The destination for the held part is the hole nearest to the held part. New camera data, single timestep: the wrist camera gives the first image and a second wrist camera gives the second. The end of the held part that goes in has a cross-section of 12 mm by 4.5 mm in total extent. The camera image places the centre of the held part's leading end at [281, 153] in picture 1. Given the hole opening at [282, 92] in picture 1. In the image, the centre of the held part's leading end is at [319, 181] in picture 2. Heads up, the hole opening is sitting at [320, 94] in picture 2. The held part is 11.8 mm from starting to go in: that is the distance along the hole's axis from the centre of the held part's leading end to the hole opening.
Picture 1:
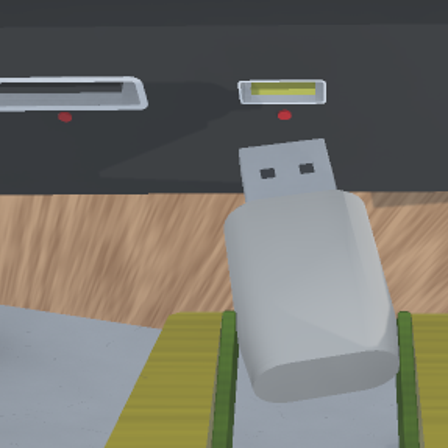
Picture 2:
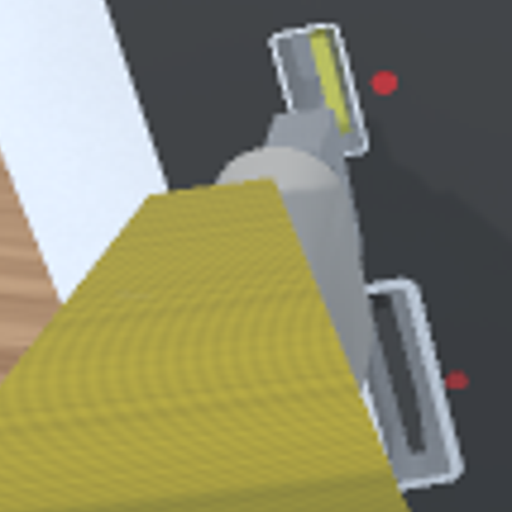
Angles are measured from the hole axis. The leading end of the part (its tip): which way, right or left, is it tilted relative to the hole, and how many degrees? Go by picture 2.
Right, 10°
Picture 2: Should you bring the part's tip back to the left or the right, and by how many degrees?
The left, 10°
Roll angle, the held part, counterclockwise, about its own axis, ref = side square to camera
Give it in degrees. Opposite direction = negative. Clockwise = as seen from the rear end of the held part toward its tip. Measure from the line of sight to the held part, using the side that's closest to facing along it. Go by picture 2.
25
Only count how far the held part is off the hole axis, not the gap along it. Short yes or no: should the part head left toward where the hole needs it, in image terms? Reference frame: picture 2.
No
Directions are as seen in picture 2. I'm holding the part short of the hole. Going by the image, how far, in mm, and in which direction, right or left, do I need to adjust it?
0.7 mm, right
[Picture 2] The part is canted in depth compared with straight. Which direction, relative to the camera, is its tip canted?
Away from the camera
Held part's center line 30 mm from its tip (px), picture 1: [317, 329]
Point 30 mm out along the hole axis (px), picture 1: [275, 269]
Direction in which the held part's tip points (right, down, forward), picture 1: [-0.18, -0.70, 0.69]
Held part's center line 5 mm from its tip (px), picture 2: [310, 214]
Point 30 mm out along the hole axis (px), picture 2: [344, 345]
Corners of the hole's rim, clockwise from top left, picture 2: [273, 37], [333, 25], [365, 148], [307, 160]
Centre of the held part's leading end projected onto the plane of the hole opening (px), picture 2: [311, 93]
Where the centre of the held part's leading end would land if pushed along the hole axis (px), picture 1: [284, 89]
